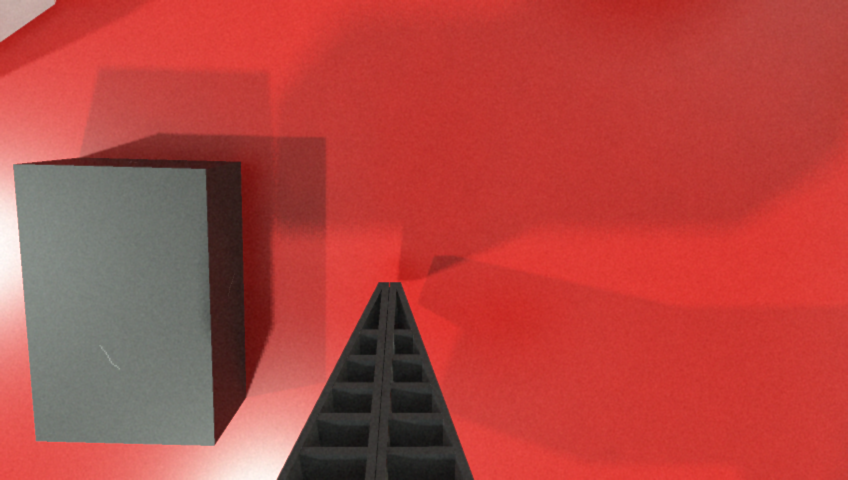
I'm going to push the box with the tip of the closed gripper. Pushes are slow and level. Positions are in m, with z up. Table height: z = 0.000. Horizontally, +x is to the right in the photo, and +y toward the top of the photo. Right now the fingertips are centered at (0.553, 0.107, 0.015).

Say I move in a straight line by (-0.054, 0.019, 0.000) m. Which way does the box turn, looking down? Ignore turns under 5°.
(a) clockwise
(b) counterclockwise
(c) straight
b

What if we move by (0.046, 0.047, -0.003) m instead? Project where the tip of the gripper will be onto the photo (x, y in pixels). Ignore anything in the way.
(567, 121)

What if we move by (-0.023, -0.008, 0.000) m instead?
(305, 330)

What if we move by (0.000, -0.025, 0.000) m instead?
(391, 392)

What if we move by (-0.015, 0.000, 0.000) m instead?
(331, 303)
